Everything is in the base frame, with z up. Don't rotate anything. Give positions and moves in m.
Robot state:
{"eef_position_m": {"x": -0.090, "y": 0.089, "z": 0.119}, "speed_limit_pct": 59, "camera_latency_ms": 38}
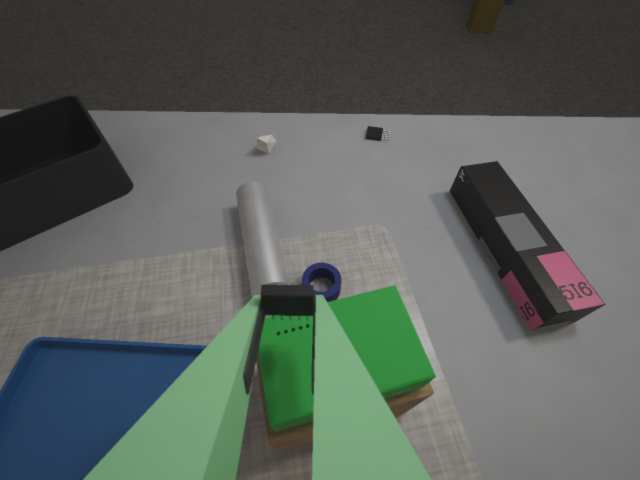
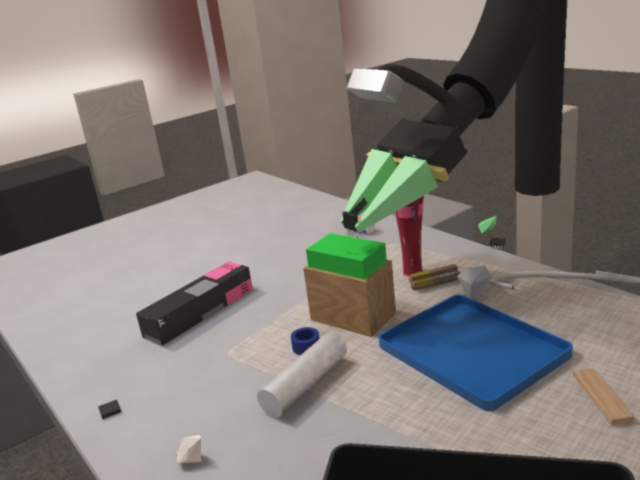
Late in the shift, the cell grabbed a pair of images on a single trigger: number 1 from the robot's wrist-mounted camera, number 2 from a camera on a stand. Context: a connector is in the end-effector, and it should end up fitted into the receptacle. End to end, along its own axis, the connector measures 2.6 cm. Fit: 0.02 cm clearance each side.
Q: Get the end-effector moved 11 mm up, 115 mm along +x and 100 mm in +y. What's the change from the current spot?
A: {"x": 0.115, "y": 0.100, "z": 0.011}
